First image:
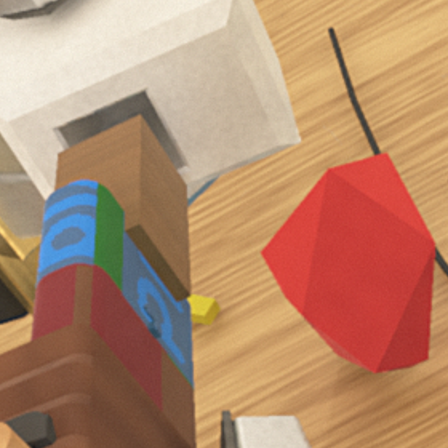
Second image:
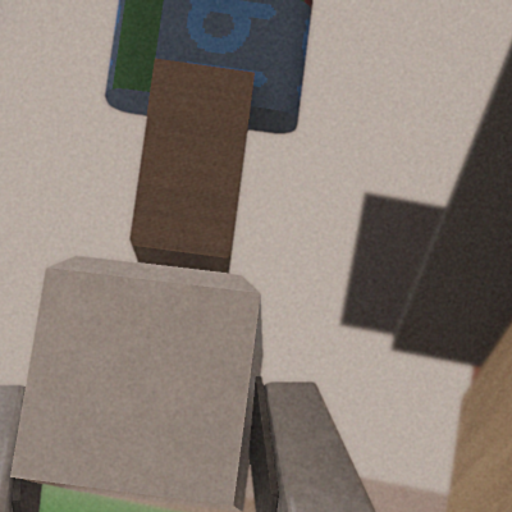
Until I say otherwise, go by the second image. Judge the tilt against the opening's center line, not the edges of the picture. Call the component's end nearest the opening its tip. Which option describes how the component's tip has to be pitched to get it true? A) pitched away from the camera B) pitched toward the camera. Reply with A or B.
B
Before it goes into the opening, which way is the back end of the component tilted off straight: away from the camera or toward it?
The back end is tilted 3° toward the camera.
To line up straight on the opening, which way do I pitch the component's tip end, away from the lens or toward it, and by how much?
Toward the lens, 3°
